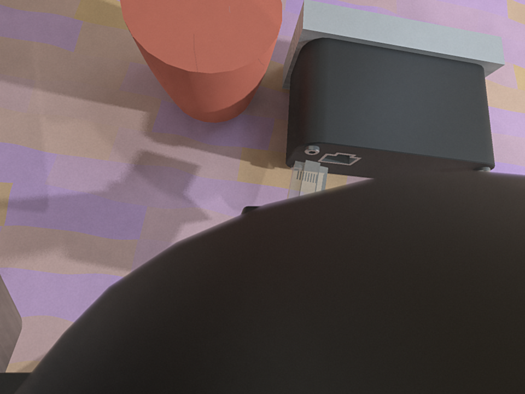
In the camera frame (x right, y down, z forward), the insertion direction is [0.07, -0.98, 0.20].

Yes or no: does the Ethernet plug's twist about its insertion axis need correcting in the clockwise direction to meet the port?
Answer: Yes
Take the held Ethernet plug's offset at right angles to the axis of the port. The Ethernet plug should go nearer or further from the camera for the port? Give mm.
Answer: Further, 10 mm.
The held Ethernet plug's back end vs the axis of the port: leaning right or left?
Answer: left
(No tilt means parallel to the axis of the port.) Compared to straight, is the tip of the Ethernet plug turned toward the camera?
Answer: No
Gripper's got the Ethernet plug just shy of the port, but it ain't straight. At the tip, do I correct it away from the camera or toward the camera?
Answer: Toward
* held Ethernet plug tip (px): (309, 167)
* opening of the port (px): (338, 159)
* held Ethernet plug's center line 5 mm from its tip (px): (307, 180)
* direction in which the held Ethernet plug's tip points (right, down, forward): [0.21, -0.92, 0.32]
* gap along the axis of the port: 7 mm
